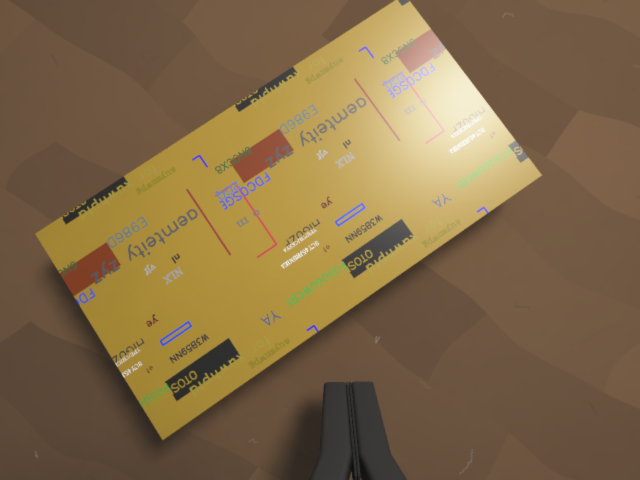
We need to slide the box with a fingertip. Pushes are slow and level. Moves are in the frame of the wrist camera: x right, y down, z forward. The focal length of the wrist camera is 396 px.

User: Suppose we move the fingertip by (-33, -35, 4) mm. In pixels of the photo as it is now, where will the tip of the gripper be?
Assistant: (260, 295)

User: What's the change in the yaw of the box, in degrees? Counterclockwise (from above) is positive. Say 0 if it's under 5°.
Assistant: -16

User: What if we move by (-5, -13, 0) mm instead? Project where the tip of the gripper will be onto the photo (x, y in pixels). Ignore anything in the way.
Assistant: (335, 356)

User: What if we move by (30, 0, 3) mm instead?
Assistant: (428, 388)

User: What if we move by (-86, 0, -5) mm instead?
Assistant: (108, 397)
